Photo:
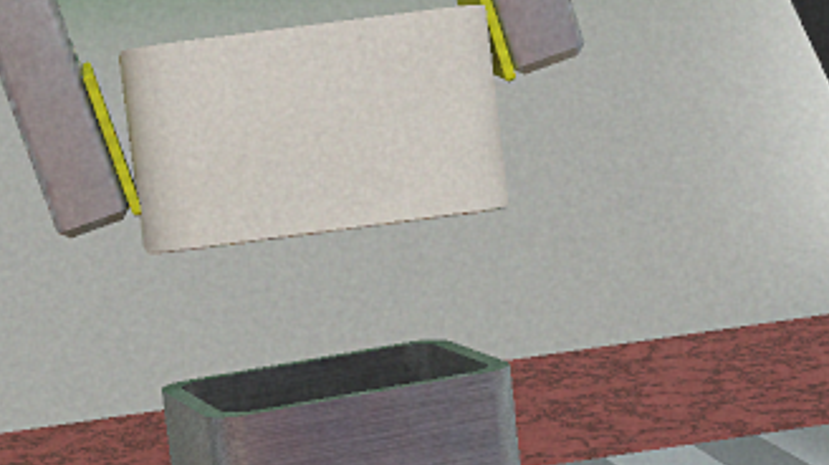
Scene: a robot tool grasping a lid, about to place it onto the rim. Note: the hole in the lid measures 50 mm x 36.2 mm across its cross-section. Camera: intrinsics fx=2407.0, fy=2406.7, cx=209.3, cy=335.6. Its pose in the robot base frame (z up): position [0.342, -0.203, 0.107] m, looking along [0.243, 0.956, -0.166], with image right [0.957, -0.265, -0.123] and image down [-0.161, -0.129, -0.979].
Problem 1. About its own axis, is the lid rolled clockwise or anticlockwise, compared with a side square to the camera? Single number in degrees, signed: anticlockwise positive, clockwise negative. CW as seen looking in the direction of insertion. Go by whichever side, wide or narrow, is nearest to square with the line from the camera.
5
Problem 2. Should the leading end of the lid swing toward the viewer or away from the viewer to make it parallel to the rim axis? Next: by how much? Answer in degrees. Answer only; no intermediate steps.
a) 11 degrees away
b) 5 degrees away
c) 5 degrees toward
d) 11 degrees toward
b
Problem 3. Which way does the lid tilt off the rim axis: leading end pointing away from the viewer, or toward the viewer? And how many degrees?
Toward, 5 degrees
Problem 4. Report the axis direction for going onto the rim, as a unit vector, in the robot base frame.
[0.00, 0.00, -1.00]
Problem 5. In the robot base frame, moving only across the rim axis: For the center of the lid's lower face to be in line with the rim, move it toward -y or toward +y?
+y
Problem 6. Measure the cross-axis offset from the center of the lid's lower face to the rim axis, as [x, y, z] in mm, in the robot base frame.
[0.1, 3.3, 0.0]
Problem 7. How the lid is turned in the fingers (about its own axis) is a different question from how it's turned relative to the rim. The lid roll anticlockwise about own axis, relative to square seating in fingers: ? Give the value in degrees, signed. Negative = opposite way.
1
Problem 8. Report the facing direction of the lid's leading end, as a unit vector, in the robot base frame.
[-0.02, -0.09, -1.00]
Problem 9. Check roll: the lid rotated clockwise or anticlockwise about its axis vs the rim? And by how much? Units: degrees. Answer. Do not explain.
Clockwise, 12 degrees
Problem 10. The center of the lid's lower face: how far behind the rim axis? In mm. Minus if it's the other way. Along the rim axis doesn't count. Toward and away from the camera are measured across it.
-3
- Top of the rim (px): (332, 376)
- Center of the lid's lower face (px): (320, 228)
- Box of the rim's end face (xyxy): [154, 336, 520, 421]
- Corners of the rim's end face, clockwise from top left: (154, 385), (438, 336), (520, 366), (212, 421)
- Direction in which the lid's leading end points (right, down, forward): [0.13, 0.99, 0.08]
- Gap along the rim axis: 24 mm
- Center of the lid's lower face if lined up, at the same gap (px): (314, 226)
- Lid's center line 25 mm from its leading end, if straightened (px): (301, 65)
